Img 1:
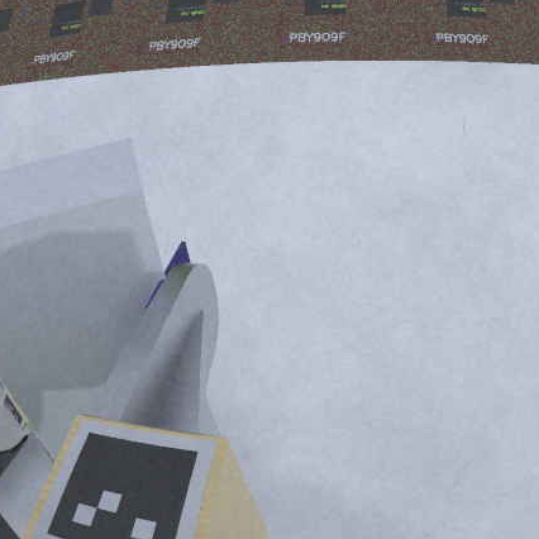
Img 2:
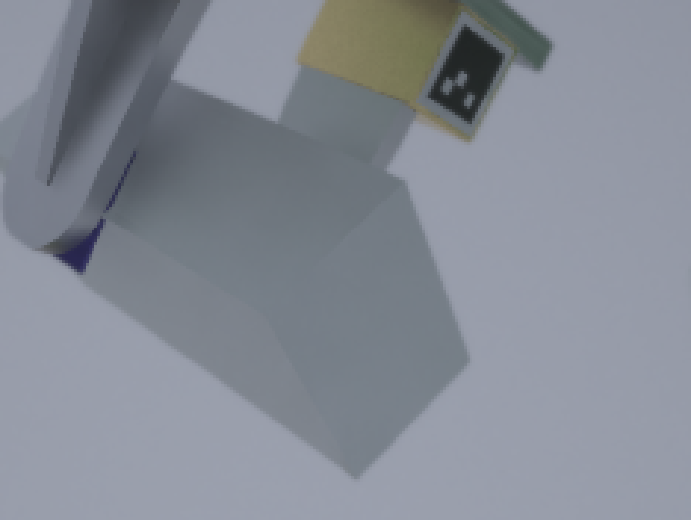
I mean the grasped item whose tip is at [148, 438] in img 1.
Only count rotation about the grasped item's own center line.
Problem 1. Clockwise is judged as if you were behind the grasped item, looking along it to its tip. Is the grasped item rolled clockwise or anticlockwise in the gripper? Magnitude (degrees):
Anticlockwise, 30 deg
